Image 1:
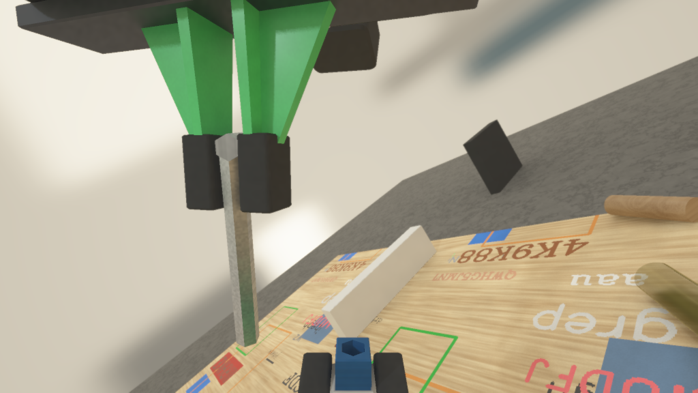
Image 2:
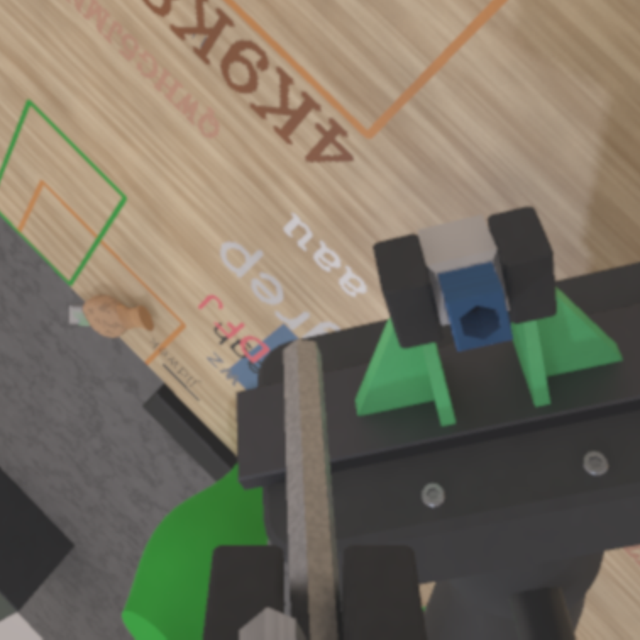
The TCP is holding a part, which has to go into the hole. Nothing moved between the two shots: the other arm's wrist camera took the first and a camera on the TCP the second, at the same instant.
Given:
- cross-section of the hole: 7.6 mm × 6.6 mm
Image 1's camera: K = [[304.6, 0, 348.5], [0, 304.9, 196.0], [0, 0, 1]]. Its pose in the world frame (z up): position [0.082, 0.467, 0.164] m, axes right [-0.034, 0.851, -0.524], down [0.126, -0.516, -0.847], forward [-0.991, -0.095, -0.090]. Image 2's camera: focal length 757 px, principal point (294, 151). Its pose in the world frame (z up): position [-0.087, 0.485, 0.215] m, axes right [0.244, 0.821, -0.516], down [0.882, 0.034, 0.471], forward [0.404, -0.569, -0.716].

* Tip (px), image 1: (248, 340)
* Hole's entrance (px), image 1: (353, 347)
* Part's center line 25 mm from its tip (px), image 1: (242, 263)
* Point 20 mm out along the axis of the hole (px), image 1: (353, 281)
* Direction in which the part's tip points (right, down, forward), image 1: [-0.01, 0.97, 0.24]
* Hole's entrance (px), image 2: (480, 322)
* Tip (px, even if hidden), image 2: (302, 350)
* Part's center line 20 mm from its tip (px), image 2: (307, 447)
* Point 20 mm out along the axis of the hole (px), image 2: (509, 406)
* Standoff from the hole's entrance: 0.5 mm
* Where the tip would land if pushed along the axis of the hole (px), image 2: (302, 349)
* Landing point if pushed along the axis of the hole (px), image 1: (248, 341)
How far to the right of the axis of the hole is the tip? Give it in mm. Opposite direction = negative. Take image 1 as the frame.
-30.4
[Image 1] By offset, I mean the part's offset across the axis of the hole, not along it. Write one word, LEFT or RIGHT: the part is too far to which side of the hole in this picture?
LEFT
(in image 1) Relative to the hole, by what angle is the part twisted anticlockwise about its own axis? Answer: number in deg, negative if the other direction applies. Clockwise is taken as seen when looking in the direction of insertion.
0.7
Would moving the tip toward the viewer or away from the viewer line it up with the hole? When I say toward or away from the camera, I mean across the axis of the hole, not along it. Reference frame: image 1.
Toward
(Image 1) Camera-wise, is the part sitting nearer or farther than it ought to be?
farther
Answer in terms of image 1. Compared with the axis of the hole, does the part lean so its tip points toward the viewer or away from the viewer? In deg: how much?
6.5° away
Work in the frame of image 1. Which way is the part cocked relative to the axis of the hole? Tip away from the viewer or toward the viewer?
Away
